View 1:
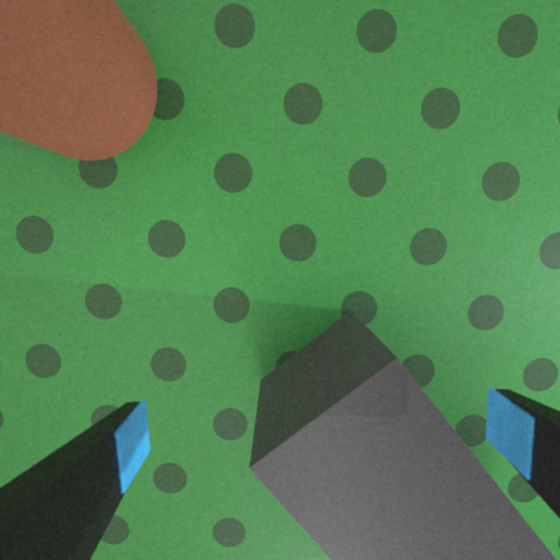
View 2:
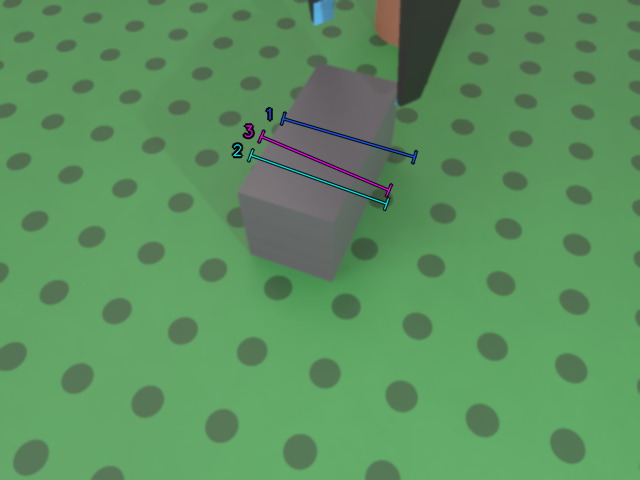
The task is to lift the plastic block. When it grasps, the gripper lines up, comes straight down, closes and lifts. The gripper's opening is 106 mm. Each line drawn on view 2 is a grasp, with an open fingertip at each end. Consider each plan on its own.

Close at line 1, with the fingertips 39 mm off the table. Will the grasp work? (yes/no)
yes

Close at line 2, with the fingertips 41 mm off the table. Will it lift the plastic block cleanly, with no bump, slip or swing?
Yes.

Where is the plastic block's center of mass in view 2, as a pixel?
[325, 168]
